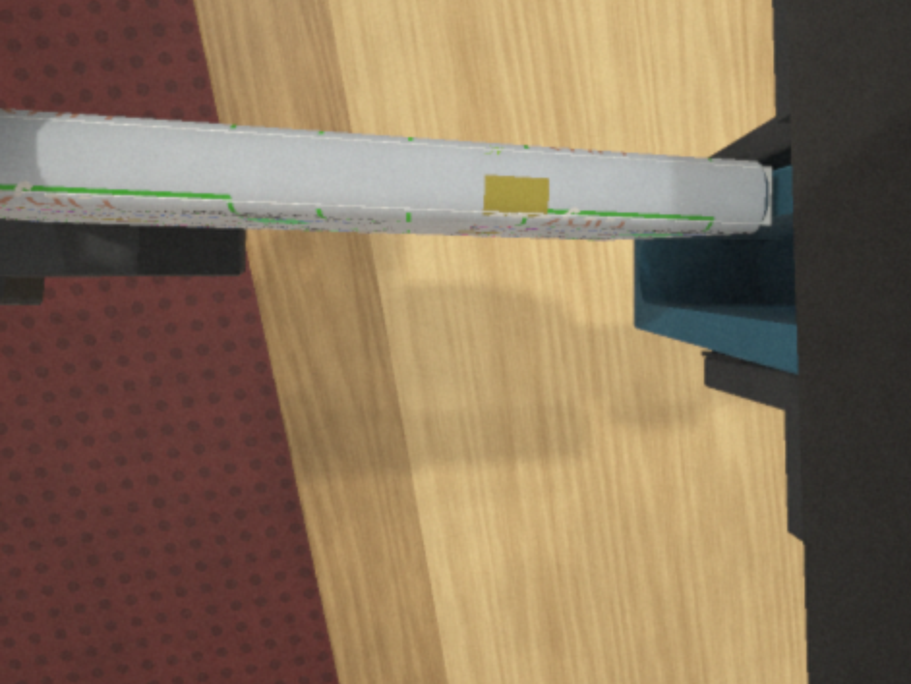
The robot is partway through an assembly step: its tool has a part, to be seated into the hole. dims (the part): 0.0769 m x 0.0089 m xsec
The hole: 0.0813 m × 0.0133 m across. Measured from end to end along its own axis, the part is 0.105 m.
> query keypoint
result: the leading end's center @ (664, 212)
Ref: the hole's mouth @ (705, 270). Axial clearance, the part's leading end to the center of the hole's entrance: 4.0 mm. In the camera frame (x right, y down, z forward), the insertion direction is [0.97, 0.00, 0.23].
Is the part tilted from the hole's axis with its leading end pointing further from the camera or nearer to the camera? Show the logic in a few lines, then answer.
Leading end at (664, 212)
50 mm back along its center line: (351, 197)
If it were straight, that would be at (352, 206)
The difference has a component of 2.3 px nearer to the camera
At about 0.91 px/mm, that's 2.3 / 0.91 = 2.5 mm
Its rear end leans asin(2.5 / 50) = 3° that way, so its leading end points further from the camera
=> Further
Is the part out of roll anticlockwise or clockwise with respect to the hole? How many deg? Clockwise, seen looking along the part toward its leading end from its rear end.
Clockwise, 2 degrees
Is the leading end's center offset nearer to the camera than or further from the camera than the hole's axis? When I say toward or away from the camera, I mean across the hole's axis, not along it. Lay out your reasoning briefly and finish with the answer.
Leading end at (664, 212), hole at (705, 270)
Gap along the axis ≈ 4.0 mm
Pushed straight in, it lands at (687, 212)
Its miss has a component of 19.4 px further from the camera
Scale that way ≈ 2.03 px/mm
Offset = 19.4 / 2.03 = 9.6 mm
=> Further
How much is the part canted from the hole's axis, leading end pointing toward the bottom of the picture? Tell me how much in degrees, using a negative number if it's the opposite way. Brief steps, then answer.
Leading end at (664, 212)
50 mm back along its center line: (351, 197)
If it were straight, that would be at (352, 206)
The difference has a component of 8.1 px toward the top of the picture
At about 6.59 px/mm, that's 8.1 / 6.59 = 1.2 mm
Its rear end leans asin(1.2 / 50) = 1° that way, so its leading end points toward the bottom of the picture
=> 1
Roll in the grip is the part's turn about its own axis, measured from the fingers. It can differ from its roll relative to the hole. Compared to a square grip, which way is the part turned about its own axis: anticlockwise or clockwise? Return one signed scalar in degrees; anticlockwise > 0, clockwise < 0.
-6
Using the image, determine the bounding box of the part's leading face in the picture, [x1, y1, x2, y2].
[606, 172, 770, 235]
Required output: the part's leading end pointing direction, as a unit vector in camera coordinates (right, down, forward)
[0.96, 0.03, 0.28]
